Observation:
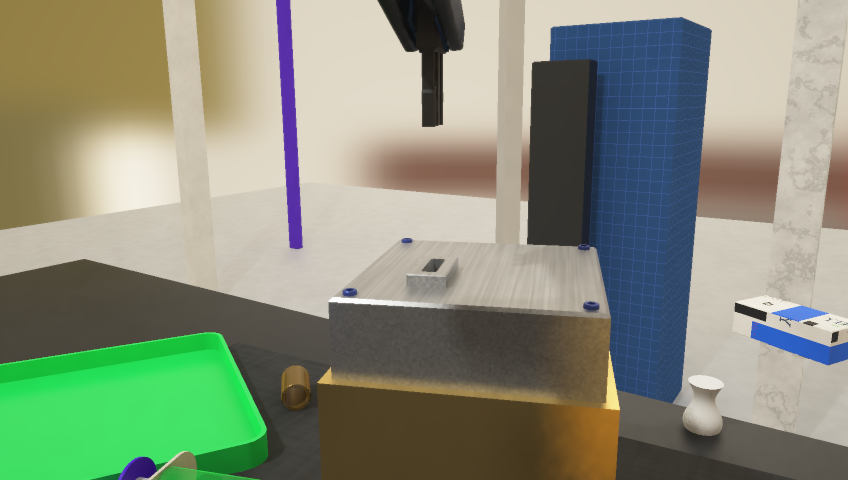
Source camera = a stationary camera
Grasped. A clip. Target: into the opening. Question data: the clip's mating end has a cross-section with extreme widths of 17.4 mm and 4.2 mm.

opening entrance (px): (433, 265)
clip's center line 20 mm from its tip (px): (432, 65)
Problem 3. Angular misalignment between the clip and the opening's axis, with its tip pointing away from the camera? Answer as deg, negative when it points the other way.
0.0
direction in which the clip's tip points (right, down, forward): [0.01, 0.98, 0.22]
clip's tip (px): (432, 125)
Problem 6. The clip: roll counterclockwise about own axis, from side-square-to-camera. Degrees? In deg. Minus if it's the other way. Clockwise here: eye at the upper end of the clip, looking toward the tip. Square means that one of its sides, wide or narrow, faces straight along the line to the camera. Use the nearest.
-11.4
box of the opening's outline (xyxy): [421, 258, 445, 271]
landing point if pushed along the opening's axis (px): (433, 265)
